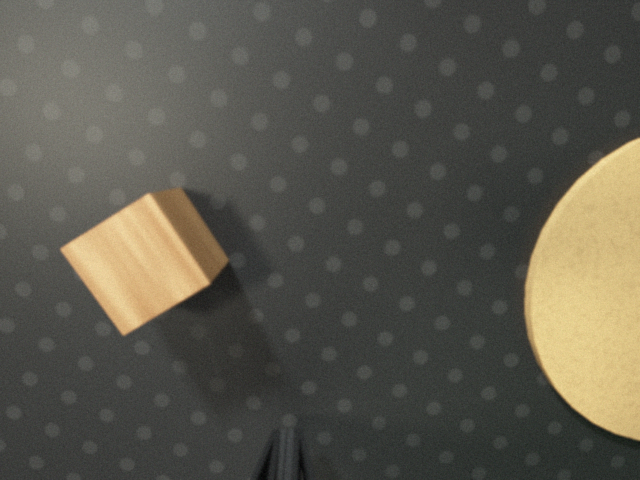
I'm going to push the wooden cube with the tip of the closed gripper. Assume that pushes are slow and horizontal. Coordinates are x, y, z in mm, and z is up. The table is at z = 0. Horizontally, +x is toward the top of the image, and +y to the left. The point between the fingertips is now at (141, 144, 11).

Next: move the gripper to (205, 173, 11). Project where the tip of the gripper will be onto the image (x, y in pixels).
(181, 236)

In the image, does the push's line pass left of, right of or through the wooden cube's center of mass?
Right of it

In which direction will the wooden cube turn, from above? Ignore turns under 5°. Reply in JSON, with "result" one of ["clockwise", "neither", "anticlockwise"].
{"result": "anticlockwise"}

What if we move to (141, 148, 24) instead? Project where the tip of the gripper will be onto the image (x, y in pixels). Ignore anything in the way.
(271, 476)

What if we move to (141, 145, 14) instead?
(284, 452)
